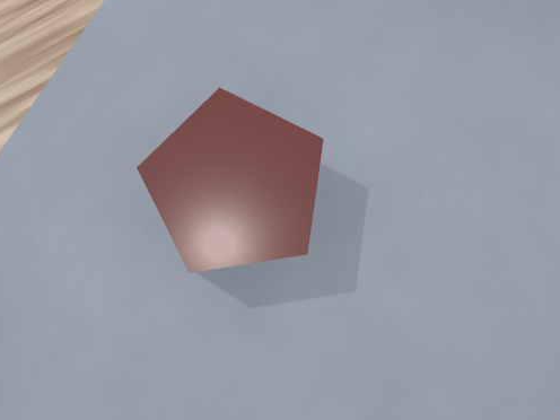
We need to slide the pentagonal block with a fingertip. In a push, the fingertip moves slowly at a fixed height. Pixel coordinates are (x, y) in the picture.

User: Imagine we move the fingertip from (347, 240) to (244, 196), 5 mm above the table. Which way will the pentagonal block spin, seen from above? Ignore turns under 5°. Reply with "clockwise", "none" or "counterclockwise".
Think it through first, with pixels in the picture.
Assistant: In the picture, it goes mostly left.
The center of mass is at (233, 189). Projected to the push's height, it's at (232, 193).
The push's line passes through the center of mass.
Pushing left, through the center of mass, slides it with almost no turn.
Answer: none
